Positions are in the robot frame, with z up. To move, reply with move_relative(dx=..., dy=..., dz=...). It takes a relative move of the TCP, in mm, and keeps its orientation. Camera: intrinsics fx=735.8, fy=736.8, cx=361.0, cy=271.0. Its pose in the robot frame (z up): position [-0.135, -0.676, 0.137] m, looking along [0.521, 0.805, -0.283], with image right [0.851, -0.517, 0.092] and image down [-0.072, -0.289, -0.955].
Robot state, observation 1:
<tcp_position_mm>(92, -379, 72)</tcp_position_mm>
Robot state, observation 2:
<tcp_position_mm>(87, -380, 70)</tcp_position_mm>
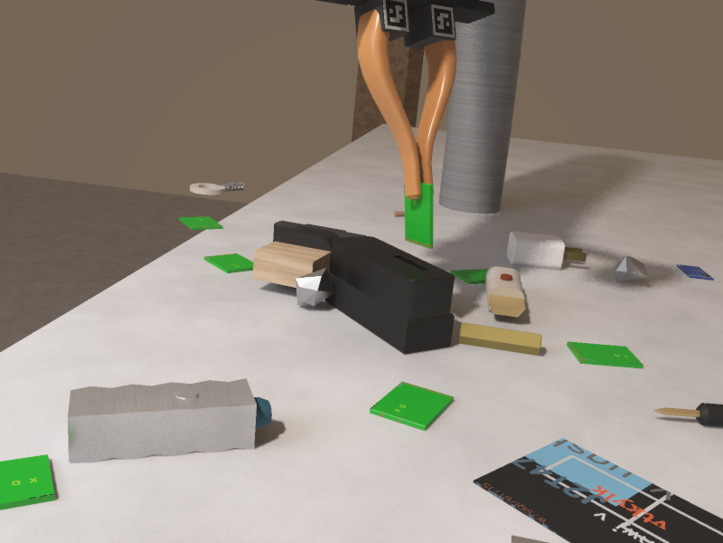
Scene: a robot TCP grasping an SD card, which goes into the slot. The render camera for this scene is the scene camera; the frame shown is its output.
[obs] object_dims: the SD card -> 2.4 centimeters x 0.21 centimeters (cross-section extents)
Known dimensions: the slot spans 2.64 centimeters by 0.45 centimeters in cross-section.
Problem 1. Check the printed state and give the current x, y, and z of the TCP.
(87, -380, 70)

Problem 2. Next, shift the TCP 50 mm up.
move_relative(dx=0, dy=0, dz=50)
